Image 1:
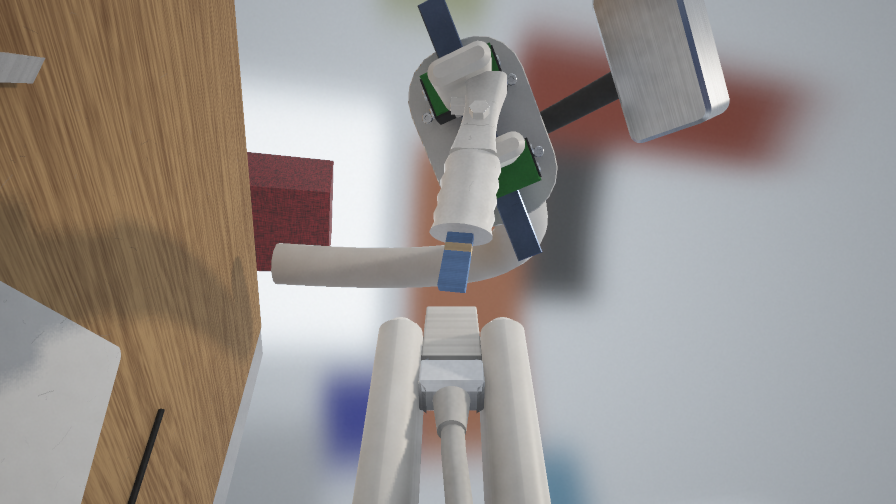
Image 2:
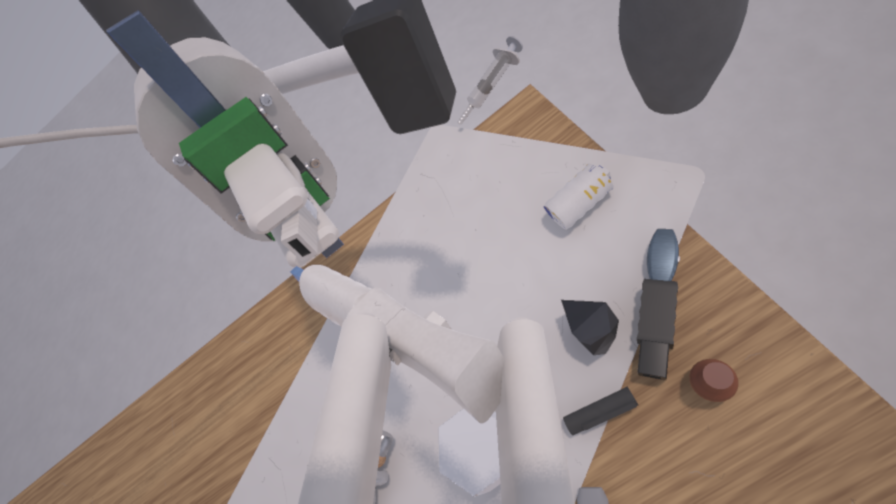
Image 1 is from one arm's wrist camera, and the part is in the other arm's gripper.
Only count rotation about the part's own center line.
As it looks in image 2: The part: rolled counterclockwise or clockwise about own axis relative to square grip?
Counterclockwise

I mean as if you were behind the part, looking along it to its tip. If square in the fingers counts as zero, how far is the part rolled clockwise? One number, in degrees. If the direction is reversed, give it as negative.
-36
